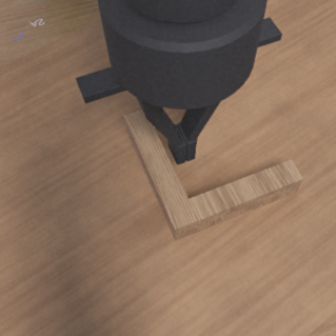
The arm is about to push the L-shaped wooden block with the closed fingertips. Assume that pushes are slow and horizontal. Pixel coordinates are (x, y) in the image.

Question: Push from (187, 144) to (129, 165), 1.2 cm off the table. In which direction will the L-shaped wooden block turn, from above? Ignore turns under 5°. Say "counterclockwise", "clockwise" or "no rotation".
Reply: counterclockwise

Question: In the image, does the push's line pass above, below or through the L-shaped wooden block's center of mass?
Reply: Above it

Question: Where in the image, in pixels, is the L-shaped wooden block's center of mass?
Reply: (196, 182)

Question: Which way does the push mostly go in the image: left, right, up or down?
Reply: left
